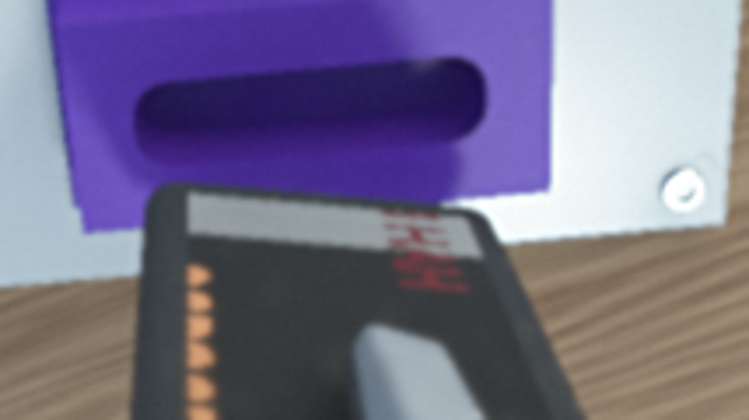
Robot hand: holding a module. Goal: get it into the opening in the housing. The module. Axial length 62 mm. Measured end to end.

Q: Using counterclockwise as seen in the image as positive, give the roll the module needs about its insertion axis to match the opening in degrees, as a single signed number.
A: 11

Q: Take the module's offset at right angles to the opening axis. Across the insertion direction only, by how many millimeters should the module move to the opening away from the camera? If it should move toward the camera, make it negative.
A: -9.1 mm

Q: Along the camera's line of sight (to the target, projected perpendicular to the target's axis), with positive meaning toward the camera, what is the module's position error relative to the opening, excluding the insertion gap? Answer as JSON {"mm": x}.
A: {"mm": -9.1}

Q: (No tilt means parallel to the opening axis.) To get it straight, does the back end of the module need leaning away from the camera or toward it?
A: Away from the camera

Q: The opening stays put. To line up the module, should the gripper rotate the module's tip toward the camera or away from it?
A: Rotate the tip 2° toward the camera.
